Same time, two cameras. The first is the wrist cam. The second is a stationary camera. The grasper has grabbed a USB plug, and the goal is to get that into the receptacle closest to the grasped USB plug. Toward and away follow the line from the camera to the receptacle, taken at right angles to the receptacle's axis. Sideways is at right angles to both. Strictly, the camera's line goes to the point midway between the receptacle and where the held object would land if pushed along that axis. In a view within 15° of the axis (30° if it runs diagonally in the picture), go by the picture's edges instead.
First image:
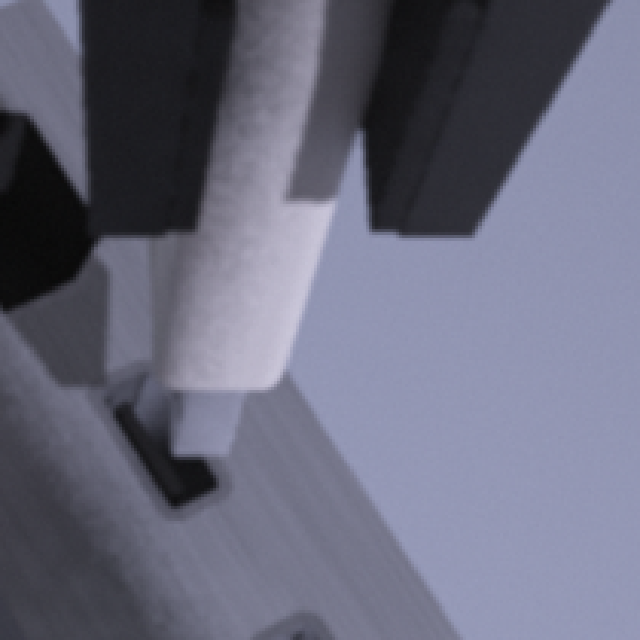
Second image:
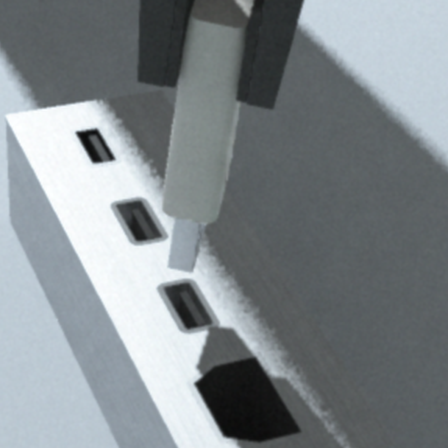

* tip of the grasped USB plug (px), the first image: (196, 390)
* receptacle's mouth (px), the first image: (159, 439)
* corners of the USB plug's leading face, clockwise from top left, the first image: (166, 325), (221, 325), (227, 457), (171, 457)
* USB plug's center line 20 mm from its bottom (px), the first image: (228, 244)
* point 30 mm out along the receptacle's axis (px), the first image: (241, 255)
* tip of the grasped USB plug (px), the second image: (186, 249)
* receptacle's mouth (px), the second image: (187, 305)
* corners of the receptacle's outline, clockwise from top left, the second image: (161, 287), (189, 281), (214, 324), (186, 330)
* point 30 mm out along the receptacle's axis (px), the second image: (192, 164)
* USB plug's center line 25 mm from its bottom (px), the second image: (203, 134)
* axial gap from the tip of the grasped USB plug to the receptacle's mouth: 11.5 mm
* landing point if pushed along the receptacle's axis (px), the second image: (184, 301)
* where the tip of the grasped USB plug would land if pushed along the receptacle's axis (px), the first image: (168, 450)
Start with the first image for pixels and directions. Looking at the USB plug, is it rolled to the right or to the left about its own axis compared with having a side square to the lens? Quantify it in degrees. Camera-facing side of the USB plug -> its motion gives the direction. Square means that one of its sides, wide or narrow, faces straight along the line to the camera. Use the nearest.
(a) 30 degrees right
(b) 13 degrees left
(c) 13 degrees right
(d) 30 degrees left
c
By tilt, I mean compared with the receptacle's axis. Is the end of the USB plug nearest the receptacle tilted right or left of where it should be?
right
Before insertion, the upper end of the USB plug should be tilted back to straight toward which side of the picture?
Right
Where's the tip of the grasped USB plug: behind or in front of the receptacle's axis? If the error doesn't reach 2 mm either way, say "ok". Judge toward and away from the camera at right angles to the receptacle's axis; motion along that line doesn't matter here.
ok
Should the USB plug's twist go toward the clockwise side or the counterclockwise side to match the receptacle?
counterclockwise
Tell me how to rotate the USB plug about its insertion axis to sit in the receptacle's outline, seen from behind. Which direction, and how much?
Counterclockwise, 30 degrees
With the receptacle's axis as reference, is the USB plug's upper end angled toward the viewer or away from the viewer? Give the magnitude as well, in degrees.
0 degrees
